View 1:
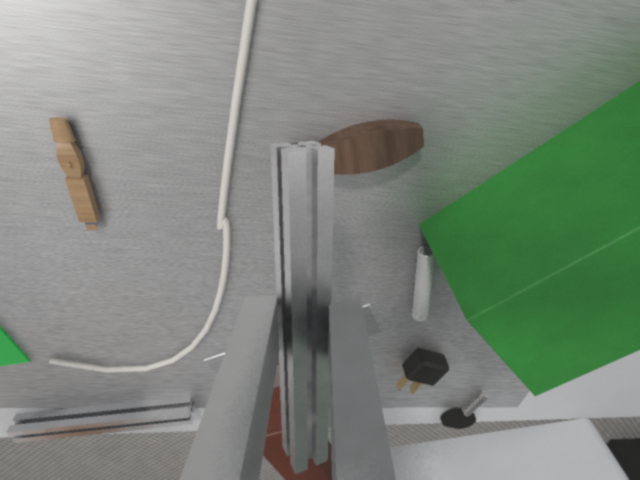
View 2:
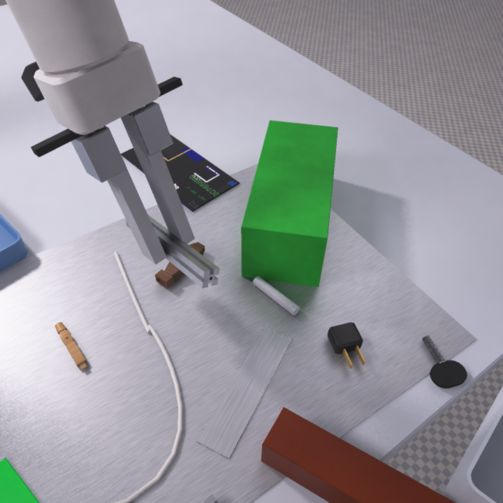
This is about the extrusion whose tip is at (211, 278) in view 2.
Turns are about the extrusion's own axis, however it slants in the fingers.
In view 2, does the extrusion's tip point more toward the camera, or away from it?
toward

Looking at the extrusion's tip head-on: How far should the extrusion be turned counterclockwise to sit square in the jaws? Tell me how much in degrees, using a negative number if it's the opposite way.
26

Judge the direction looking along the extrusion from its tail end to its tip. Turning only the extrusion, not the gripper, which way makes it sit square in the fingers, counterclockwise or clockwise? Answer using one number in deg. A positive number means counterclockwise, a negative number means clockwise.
-26
